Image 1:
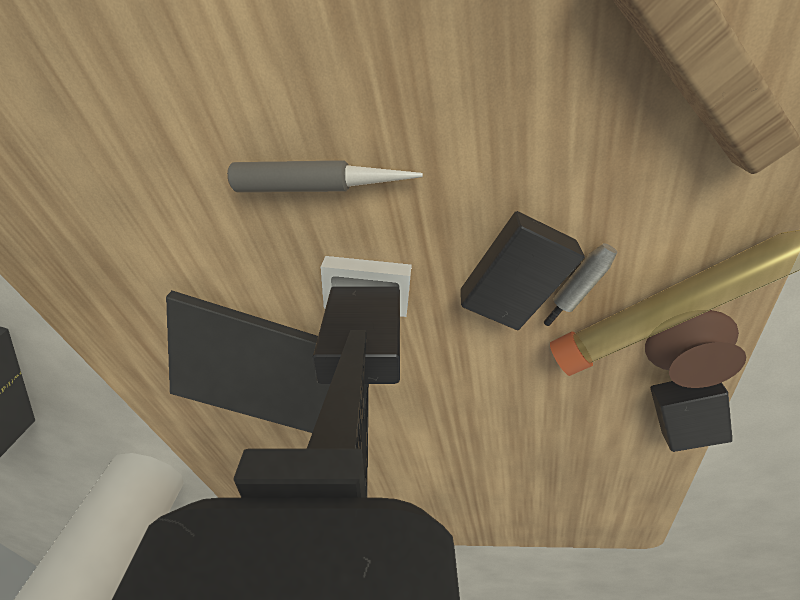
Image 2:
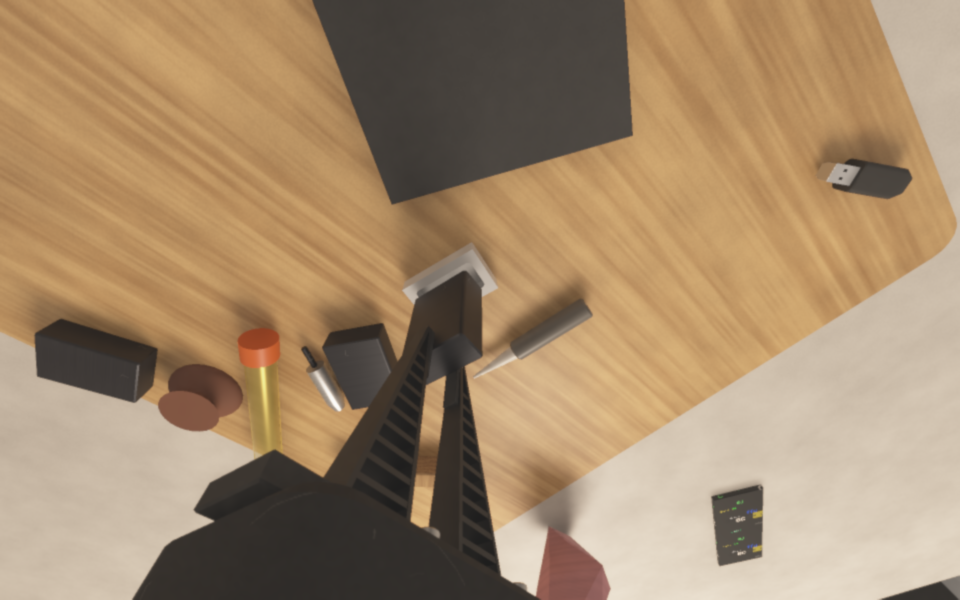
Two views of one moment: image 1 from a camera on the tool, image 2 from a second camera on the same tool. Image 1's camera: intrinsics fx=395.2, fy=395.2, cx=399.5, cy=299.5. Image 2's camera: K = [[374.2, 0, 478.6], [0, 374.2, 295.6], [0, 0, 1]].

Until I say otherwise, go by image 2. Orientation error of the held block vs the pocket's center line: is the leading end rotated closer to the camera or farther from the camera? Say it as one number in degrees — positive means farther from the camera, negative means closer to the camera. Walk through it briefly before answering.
If it were straight, the held block would be seen about 29° from end-on
It's seen about 35° from end-on
Its rear end leans 35 - 29 = 6° farther from the camera, so its leading end points closer to the camera
Final answer: -6
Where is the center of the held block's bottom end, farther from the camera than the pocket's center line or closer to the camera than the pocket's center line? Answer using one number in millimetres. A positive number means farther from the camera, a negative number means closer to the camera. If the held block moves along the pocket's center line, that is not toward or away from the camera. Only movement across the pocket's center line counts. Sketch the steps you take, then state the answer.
Image 2: leading end at (448, 294), pocket at (450, 289)
Image 1: leading end at (365, 299), pocket at (365, 292)
Let g be the gap along the axis, d the offset away from image 2's camera, and s the offset to the right in image 2
s ≈ -0.9 mm
In image 2 it looks 2.9 mm out along the axis: 0.47 g + 0.88 d = 2.9
In image 1 it looks 2.8 mm out along the axis: 0.62 g - 0.71 d - 0.33 s = 2.8
Solving: g = 4.8 mm, d = 0.7 mm
Final answer: 0.7
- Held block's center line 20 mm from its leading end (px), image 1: (362, 325)
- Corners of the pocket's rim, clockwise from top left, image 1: (330, 275), (399, 283), (397, 309), (332, 302)
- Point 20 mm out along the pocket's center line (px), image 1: (357, 320)
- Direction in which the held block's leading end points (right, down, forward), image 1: [0.00, -0.57, 0.82]
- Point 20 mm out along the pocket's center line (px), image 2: (449, 309)
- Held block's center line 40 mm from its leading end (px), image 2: (441, 351)
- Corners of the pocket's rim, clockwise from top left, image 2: (414, 292), (469, 261), (485, 285), (432, 315)
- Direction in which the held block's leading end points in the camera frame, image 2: [0.00, -0.57, 0.82]
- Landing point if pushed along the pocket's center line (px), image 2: (448, 290)
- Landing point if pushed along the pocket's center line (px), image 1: (367, 292)
